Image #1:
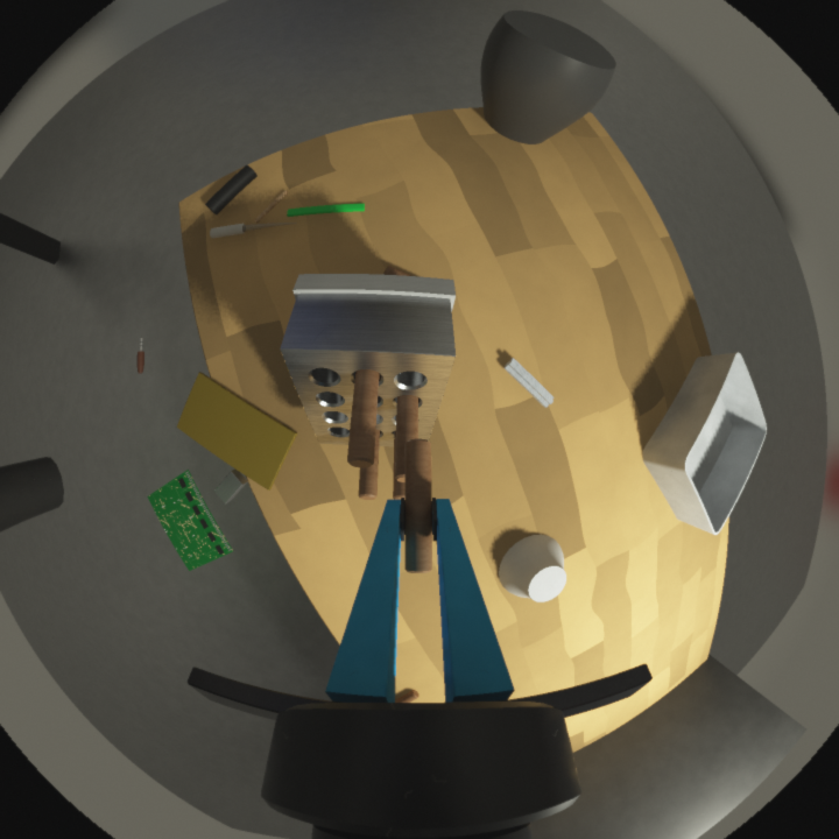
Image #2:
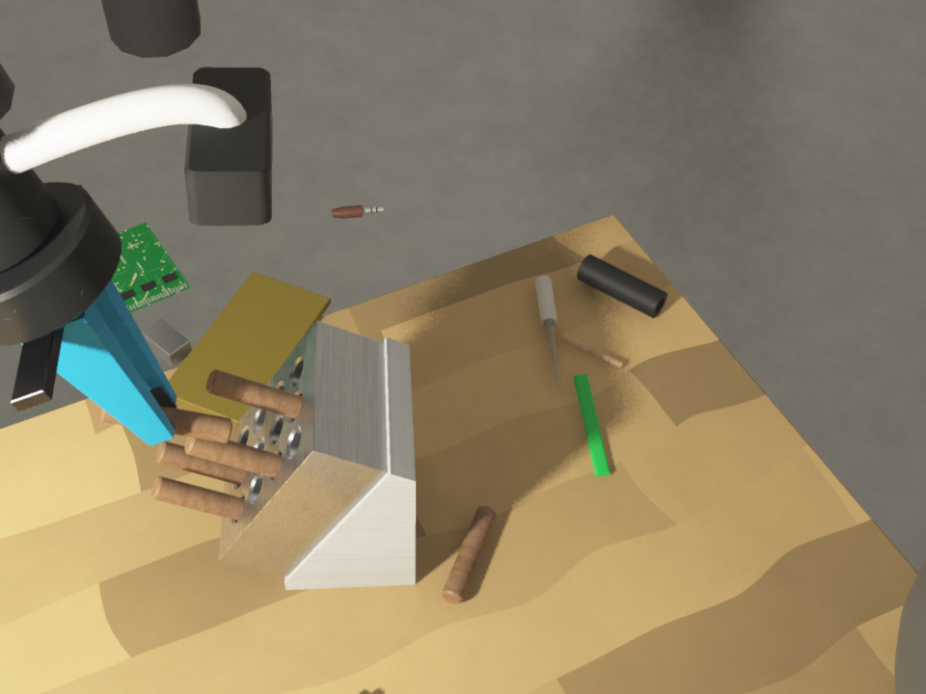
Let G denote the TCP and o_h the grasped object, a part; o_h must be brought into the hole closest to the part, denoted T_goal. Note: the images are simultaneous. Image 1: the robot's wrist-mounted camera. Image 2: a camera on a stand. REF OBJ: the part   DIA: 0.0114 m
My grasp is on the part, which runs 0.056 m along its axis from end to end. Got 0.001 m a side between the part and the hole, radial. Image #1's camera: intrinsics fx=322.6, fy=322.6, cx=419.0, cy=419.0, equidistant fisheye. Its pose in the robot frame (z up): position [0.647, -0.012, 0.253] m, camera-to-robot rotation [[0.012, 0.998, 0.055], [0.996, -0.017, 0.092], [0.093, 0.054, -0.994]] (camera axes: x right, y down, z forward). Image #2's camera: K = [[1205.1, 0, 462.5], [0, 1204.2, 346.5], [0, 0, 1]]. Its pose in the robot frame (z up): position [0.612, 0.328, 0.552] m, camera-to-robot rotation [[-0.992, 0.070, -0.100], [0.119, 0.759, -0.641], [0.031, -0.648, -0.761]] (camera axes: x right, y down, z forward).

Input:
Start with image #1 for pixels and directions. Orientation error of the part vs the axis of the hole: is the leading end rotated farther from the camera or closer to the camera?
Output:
closer
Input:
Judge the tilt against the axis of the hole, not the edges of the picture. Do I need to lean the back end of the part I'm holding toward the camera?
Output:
Yes.
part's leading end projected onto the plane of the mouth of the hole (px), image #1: (417, 382)
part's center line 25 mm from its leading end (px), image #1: (418, 499)
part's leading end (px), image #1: (418, 441)
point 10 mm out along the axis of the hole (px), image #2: (273, 436)
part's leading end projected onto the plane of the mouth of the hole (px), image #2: (292, 449)
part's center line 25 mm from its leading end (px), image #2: (173, 421)
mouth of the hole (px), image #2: (293, 442)
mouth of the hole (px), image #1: (410, 380)
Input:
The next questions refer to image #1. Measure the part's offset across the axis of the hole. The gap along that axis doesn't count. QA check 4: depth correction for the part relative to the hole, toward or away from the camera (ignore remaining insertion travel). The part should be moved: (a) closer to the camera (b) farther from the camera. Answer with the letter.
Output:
a
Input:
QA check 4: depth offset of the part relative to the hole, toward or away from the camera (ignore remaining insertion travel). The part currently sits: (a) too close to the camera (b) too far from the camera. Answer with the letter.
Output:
b
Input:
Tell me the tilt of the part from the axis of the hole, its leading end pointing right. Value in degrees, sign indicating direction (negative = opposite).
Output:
0
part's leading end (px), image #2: (229, 431)
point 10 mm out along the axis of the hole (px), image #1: (410, 398)
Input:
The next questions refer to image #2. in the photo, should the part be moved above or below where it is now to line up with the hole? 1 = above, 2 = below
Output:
1
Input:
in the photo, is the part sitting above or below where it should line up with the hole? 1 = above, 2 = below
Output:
2
